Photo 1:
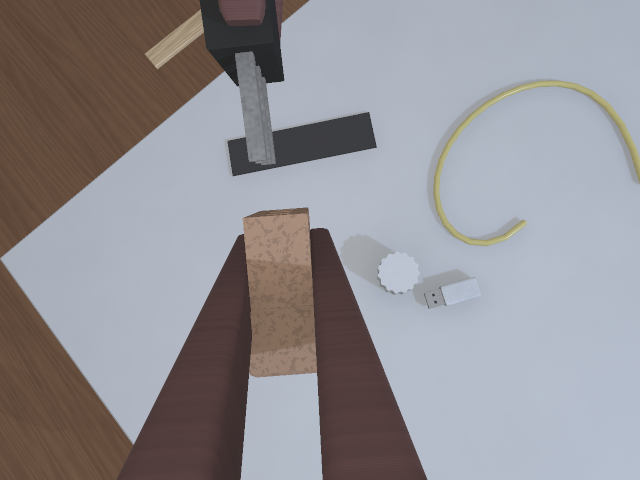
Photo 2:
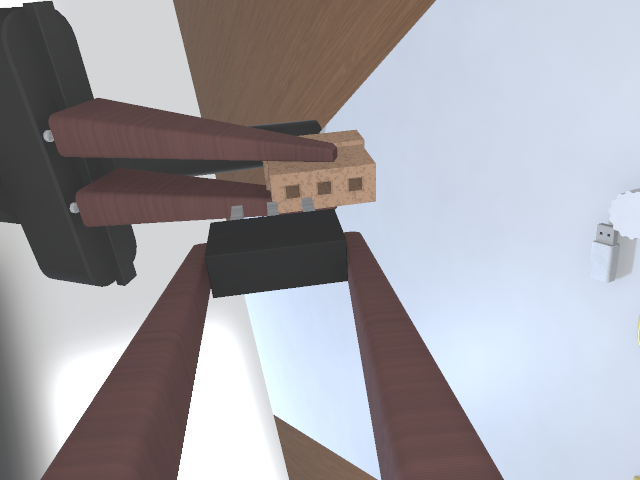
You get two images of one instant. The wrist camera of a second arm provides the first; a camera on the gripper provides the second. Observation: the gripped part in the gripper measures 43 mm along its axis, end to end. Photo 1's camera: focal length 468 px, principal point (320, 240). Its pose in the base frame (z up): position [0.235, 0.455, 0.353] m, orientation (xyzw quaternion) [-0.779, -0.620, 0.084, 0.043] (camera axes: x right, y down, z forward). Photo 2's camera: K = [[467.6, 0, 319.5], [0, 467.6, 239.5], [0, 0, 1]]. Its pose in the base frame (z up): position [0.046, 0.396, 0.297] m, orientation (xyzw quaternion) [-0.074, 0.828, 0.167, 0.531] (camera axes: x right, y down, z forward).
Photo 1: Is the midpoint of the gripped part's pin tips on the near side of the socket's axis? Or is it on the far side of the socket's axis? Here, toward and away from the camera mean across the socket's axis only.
near side
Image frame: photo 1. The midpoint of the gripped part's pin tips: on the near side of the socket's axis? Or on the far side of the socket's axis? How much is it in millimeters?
near side, 20.3 mm
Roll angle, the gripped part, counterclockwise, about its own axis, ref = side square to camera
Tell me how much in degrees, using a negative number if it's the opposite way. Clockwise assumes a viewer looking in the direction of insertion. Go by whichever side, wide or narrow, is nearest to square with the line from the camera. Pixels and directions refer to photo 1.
-5
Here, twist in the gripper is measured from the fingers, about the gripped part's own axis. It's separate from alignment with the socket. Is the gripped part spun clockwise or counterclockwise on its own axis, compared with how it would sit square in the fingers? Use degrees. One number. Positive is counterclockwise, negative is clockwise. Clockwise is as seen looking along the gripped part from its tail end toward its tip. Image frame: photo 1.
0
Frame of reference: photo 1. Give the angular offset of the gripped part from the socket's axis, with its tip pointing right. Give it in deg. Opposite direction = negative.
2
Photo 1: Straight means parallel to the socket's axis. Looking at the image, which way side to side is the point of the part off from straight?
Right
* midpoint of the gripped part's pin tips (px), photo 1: (264, 162)
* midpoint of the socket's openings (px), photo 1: (280, 211)
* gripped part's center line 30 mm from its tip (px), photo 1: (247, 30)
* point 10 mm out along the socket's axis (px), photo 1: (277, 176)
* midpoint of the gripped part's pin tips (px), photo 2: (272, 206)
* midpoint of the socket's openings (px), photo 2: (324, 189)
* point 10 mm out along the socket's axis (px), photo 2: (329, 200)
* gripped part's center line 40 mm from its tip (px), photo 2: (278, 264)
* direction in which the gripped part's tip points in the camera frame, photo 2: [-0.13, -0.45, 0.88]
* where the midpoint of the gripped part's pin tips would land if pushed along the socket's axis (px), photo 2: (270, 192)
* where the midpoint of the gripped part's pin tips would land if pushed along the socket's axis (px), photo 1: (268, 216)
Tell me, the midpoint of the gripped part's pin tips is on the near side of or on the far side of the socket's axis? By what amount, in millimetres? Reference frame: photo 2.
near side, 5.2 mm
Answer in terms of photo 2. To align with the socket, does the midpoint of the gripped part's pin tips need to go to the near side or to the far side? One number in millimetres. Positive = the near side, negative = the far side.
-5.2
